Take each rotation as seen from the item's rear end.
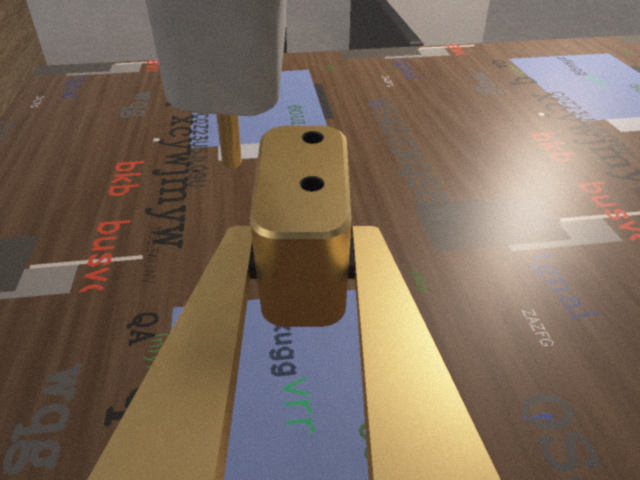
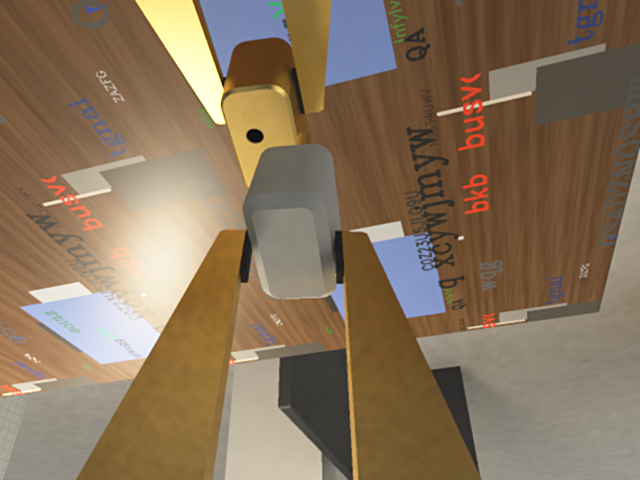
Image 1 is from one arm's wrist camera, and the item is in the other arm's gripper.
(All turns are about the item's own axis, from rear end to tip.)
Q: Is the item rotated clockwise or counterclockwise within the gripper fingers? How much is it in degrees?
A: 8° counterclockwise
